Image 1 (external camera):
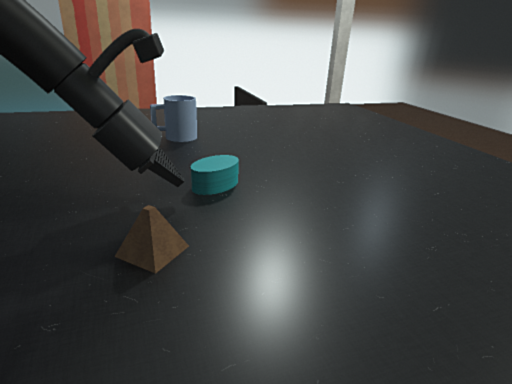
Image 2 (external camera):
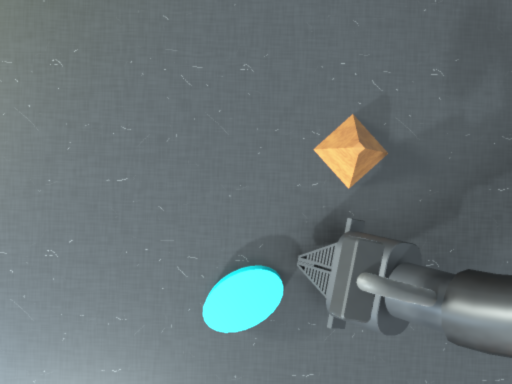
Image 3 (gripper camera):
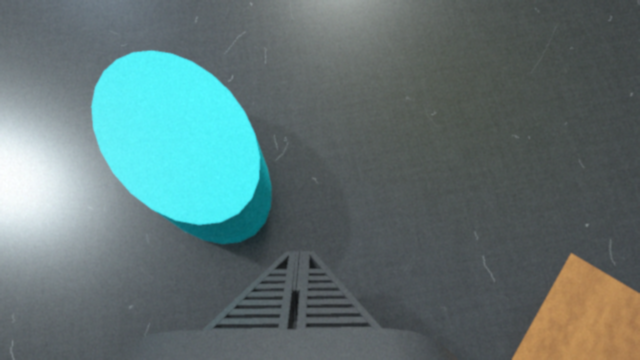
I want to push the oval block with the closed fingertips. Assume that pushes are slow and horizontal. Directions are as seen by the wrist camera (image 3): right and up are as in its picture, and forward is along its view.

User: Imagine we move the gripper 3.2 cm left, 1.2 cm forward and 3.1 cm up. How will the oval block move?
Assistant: It slides along with almost no turn.

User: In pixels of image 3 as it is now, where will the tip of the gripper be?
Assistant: [221, 183]

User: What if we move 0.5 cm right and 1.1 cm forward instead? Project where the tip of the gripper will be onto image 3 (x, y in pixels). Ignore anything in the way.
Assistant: [315, 260]
